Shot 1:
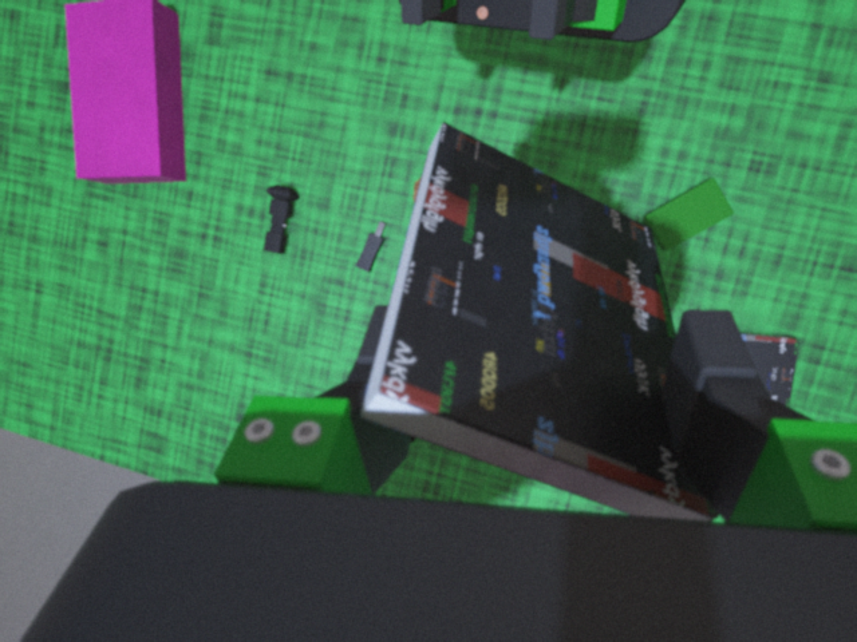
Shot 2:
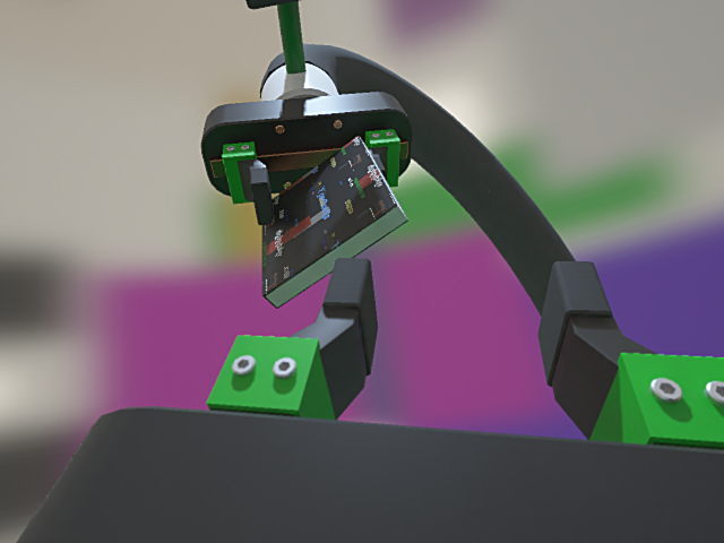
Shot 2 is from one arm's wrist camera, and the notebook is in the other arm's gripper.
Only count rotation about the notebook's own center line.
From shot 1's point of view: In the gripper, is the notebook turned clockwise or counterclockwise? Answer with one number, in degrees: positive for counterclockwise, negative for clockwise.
-32

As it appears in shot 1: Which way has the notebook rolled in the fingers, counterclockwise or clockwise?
Clockwise
